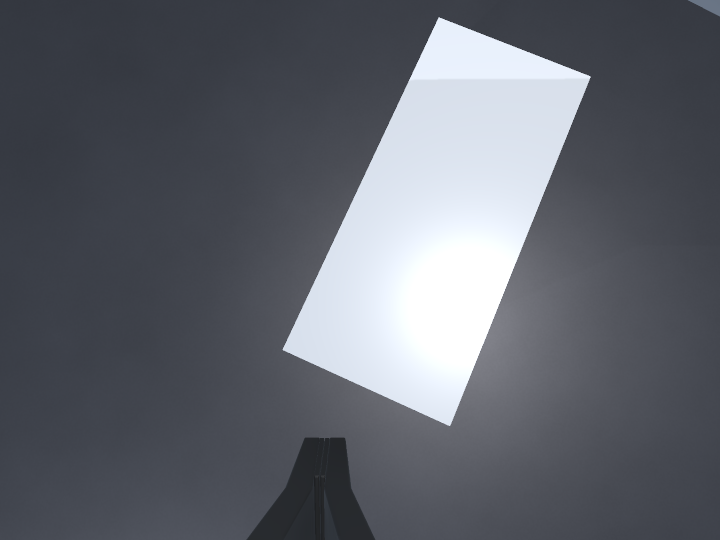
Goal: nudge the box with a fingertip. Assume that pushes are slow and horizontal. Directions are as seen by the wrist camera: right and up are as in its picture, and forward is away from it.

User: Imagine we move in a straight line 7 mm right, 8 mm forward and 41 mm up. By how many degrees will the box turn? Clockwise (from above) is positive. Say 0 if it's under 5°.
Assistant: 10

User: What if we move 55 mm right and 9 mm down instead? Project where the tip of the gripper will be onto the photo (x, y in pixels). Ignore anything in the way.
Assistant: (537, 513)

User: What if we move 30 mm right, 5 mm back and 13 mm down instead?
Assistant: (443, 537)

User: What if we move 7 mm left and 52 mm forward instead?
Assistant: (313, 425)

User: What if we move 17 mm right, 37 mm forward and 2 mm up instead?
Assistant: (383, 431)

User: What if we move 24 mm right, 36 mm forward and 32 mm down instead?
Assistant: (405, 538)

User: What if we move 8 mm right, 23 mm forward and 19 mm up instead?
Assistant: (356, 389)

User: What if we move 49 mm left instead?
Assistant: (138, 479)

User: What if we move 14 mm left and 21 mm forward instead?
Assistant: (282, 453)
